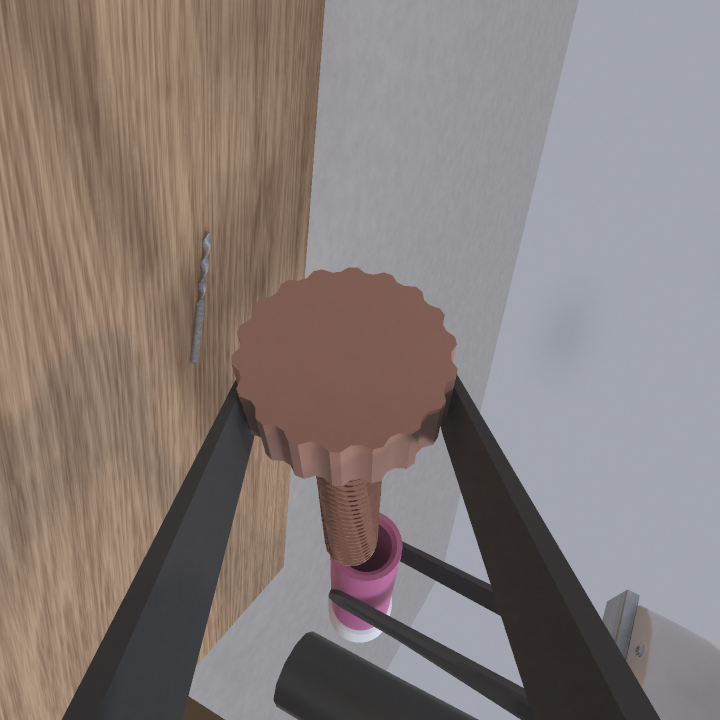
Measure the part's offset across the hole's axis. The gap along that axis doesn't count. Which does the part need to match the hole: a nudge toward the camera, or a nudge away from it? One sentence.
It needs a nudge away from the camera.
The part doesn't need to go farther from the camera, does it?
Yes, it does.
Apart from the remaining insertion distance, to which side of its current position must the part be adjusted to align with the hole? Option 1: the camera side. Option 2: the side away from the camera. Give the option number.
2
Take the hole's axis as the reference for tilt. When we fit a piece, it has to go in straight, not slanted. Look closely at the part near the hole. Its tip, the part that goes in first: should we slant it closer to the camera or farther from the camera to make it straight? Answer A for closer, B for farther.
A
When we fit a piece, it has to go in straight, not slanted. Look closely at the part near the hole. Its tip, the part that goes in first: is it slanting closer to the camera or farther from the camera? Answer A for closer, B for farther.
B
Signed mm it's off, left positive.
5.9 mm
